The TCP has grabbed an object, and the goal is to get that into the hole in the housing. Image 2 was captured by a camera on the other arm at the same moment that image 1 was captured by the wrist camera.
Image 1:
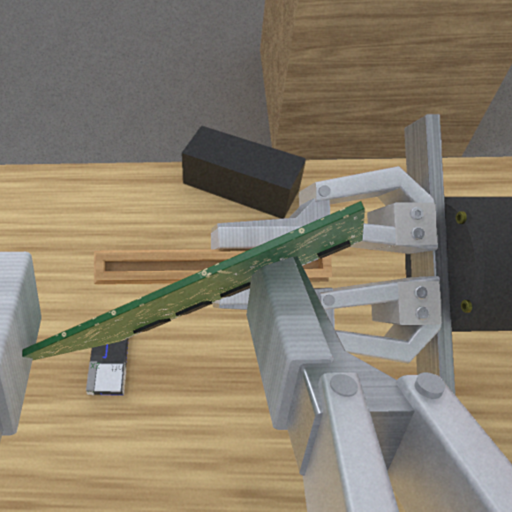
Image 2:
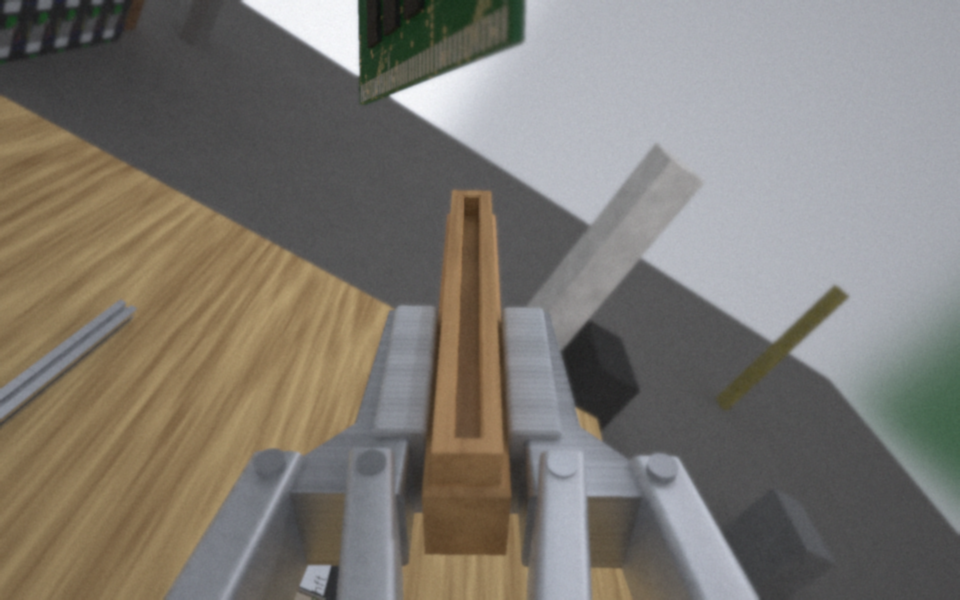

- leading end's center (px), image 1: (231, 292)
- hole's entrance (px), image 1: (214, 265)
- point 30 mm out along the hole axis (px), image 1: (226, 260)
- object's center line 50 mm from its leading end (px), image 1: (181, 293)
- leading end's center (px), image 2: (412, 85)
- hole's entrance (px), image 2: (470, 282)
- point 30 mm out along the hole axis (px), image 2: (472, 141)
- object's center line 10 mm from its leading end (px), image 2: (412, 22)
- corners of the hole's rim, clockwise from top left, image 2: (464, 195), (479, 195), (480, 436), (454, 435)
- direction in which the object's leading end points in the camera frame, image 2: [-0.02, 0.98, 0.22]
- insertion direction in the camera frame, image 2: [-0.02, 0.82, 0.57]
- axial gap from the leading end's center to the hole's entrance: 40 mm
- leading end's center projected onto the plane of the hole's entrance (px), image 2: (420, 281)
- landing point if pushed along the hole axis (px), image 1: (214, 292)

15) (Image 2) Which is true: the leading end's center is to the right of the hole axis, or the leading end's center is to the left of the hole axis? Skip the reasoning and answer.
left

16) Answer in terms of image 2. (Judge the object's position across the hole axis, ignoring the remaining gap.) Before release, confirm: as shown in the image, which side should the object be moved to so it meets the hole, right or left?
Right

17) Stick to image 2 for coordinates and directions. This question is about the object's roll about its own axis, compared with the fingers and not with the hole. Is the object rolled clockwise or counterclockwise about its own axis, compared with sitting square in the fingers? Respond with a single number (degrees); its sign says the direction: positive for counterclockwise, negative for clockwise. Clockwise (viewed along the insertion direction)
21

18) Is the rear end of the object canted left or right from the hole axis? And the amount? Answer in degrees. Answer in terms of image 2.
right, 1 deg

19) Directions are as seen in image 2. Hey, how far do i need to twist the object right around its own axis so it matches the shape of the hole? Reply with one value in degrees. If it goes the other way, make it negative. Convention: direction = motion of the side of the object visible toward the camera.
-22

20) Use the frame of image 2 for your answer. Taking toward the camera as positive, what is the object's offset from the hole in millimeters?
-1 mm

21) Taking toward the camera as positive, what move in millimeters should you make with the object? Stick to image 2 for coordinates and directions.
1 mm

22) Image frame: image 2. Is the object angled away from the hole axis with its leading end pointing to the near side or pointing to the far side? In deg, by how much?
near side, 22 deg

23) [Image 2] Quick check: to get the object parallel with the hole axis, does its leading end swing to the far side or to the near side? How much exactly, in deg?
far side, 22 deg
